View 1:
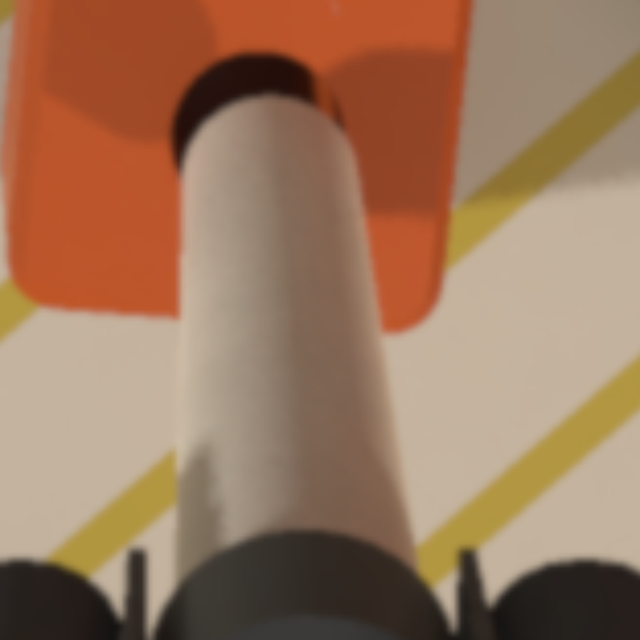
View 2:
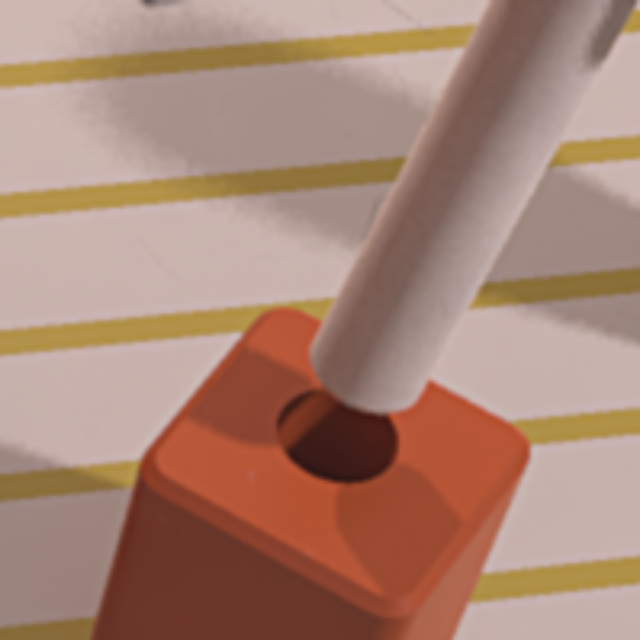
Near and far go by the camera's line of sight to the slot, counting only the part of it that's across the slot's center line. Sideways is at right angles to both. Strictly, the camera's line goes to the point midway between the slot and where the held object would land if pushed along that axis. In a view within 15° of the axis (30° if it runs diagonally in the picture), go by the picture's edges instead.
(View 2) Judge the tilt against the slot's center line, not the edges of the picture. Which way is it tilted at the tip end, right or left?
left
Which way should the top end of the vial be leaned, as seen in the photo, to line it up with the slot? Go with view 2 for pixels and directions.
Left
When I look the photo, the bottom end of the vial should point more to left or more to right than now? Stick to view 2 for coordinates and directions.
right
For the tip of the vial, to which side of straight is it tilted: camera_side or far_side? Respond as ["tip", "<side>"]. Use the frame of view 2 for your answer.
["tip", "camera_side"]
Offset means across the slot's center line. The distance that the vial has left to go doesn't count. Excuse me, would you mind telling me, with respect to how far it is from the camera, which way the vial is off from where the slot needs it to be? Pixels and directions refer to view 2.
Too far from the camera
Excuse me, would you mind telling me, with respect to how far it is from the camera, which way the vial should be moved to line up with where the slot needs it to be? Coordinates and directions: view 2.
Nearer the camera
